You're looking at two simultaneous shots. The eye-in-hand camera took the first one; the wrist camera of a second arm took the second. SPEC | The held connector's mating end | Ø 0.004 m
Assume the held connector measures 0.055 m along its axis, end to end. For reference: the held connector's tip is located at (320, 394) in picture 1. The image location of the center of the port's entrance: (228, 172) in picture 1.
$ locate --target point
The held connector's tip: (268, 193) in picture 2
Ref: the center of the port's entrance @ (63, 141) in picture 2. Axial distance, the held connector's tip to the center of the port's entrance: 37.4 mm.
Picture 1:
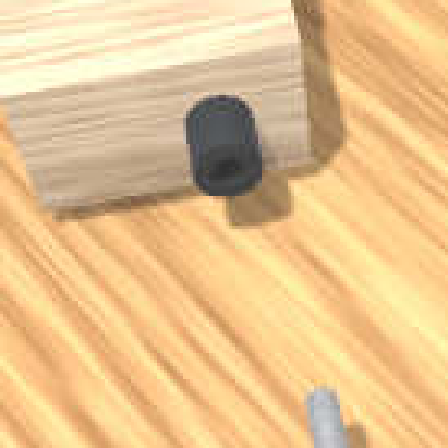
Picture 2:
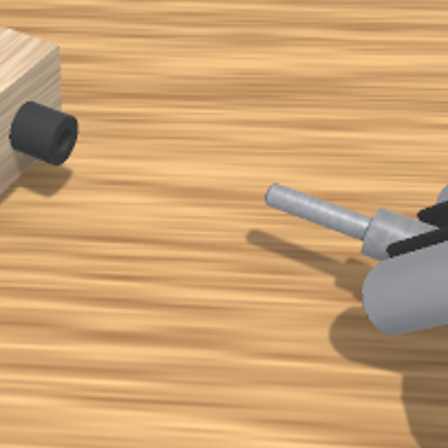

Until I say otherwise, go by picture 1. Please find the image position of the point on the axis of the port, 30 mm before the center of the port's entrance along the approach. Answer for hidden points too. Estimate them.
(262, 353)

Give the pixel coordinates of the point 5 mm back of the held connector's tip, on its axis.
(327, 429)

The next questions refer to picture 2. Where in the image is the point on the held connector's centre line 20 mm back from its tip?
(383, 235)

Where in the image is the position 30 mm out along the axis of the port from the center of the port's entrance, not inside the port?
(212, 197)

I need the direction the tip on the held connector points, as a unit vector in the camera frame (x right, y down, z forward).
[-0.82, -0.38, 0.43]

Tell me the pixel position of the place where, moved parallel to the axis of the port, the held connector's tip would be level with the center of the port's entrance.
(81, 125)

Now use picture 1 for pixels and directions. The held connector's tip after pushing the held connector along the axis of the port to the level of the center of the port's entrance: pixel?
(272, 164)
